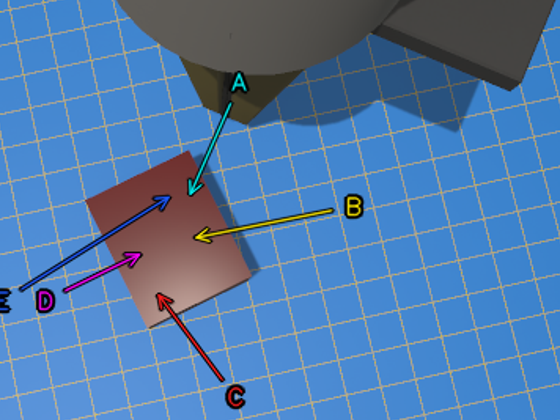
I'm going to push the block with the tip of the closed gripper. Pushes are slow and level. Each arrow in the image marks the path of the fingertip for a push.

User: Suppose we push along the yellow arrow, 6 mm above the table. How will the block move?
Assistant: It slides along with almost no turn.
